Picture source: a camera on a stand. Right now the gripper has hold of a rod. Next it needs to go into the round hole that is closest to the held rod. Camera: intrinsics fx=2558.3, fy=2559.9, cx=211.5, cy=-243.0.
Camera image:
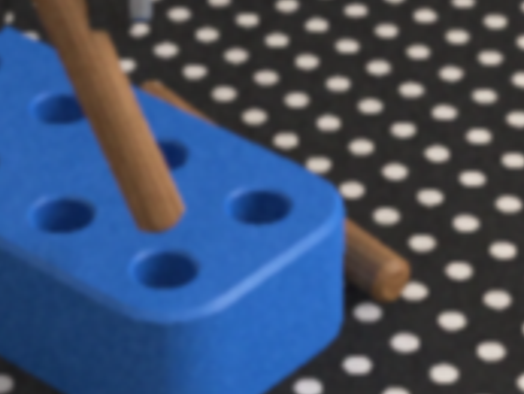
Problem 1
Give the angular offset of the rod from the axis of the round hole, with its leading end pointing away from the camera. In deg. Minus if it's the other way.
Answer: -2

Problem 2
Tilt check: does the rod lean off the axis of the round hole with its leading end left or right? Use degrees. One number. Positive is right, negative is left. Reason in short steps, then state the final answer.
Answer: Leading end at (162, 222)
30 mm back along its center line: (78, 36)
If it were straight, that would be at (158, 26)
The difference has a component of 80.7 px left
At about 7.81 px/mm, that's 80.7 / 7.81 = 10.3 mm
Its top leans asin(10.3 / 30) = 20° that way, so its leading end points right
=> 20

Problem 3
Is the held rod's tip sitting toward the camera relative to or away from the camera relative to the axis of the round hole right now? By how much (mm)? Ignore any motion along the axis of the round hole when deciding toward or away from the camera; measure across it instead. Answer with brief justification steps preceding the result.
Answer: Leading end at (162, 222), round hole at (164, 267)
Gap along the axis ≈ 8.0 mm
Pushed straight in, it lands at (164, 272)
Its miss has a component of 4.3 px toward the camera
Scale that way ≈ 4.47 px/mm
Offset = 4.3 / 4.47 = 1.0 mm
=> toward, 1.0 mm
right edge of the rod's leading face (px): (179, 216)
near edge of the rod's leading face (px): (162, 232)
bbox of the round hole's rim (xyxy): [133, 248, 196, 287]
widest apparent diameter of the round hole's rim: 64 px
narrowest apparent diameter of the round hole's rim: 38 px
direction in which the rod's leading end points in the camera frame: [0.35, 0.86, 0.36]
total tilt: 20°
